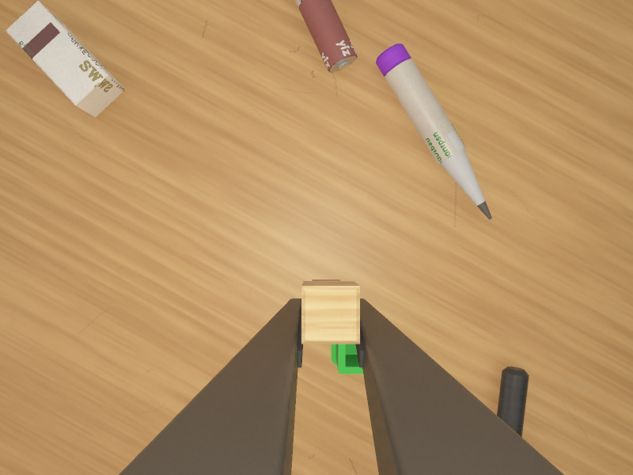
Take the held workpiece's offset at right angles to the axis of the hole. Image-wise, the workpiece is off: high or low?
High
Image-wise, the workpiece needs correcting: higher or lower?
Lower
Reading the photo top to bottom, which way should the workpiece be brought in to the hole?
Toward the bottom
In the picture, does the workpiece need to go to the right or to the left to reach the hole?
It needs to go to the right.
